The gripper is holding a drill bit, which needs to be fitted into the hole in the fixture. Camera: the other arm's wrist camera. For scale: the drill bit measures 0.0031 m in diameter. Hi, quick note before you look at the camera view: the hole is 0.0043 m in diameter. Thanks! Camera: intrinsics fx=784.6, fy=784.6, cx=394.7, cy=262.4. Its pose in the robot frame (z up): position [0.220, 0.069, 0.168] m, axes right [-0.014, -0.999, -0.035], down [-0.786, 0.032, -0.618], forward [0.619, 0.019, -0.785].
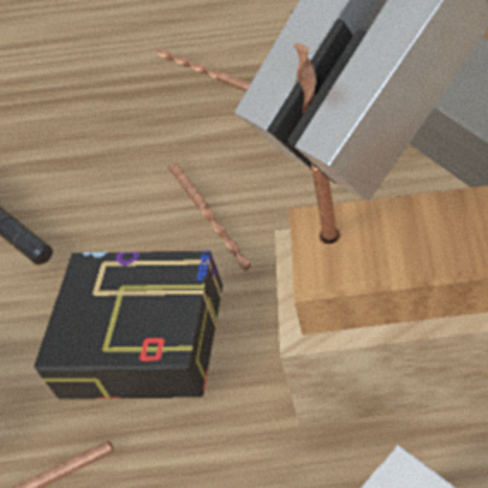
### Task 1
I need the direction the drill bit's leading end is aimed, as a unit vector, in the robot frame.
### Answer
[0.05, 0.01, -1.00]
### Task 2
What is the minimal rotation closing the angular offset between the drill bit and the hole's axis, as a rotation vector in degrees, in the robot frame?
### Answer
[0, 3, 0]
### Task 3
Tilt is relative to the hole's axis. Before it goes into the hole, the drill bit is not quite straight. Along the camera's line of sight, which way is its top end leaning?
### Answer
Toward the camera
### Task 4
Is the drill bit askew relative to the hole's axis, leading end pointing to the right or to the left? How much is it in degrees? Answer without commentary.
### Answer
0 deg
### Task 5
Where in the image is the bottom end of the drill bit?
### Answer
(329, 234)
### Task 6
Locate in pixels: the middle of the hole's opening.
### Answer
(329, 235)
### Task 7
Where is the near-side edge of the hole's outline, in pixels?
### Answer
(330, 243)
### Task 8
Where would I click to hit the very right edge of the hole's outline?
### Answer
(339, 233)
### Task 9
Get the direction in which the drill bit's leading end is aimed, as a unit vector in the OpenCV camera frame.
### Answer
[0.03, 0.58, 0.82]
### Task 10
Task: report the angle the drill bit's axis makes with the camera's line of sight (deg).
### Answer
38 deg
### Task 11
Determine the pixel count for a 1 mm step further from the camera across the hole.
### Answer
3.7
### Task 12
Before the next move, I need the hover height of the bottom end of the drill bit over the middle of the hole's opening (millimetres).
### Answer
0.2 mm
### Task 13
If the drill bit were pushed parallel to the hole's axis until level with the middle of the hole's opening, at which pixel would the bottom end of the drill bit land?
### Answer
(330, 235)
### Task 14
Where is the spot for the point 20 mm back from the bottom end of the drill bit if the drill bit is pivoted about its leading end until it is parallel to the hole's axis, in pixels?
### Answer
(319, 165)
